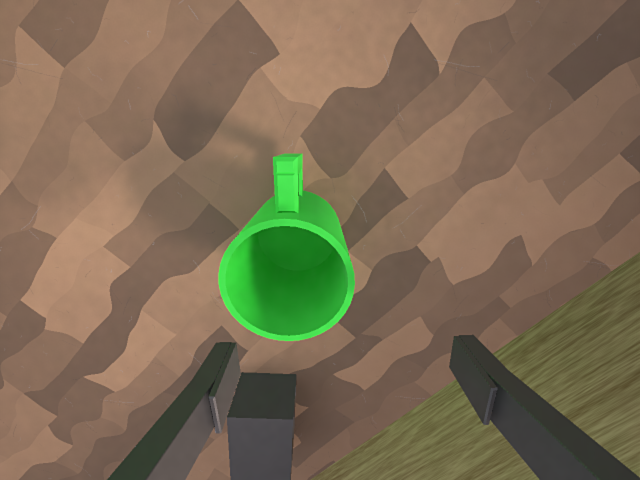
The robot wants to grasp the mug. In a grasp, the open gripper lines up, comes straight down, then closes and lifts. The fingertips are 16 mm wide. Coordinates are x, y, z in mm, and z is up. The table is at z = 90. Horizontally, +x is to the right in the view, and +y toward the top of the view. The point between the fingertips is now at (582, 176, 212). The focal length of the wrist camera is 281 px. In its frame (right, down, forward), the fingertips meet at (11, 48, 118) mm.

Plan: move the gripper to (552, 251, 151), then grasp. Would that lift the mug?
Yes.

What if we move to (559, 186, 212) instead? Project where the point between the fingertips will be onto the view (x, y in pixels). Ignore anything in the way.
(289, 335)

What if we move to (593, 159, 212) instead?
(368, 385)
